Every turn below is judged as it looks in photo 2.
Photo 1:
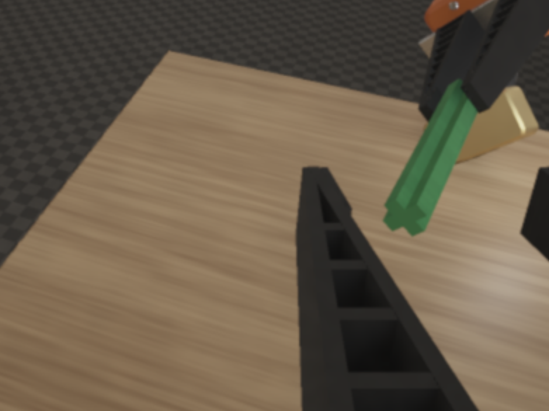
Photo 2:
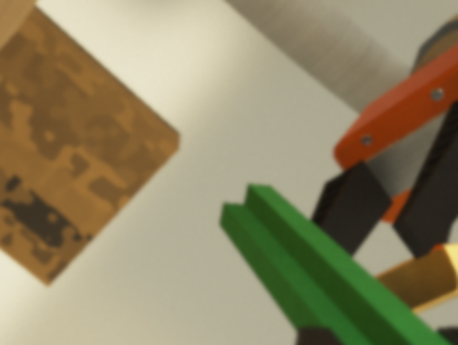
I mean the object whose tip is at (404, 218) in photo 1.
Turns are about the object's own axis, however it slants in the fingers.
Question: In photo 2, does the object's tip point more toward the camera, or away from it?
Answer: away

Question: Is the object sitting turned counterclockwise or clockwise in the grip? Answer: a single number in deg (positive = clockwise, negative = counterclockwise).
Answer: +5.0
